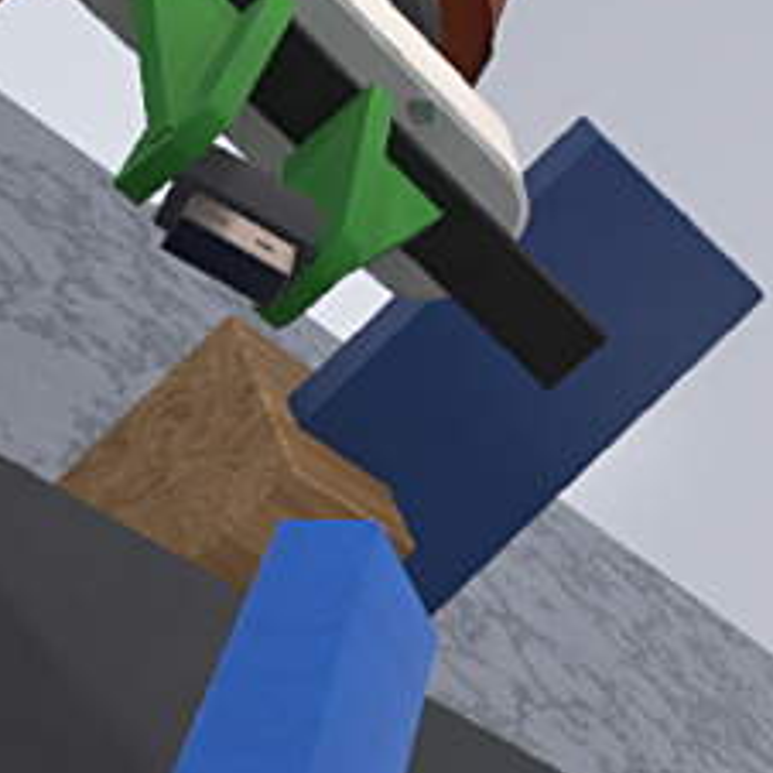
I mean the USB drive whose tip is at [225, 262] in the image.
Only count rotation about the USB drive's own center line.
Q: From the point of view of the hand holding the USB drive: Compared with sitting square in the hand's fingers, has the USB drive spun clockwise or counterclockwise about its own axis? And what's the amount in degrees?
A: Clockwise, 14 degrees

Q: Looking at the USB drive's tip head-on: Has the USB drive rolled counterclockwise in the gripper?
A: Yes

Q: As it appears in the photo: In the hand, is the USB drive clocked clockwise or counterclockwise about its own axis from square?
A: Counterclockwise
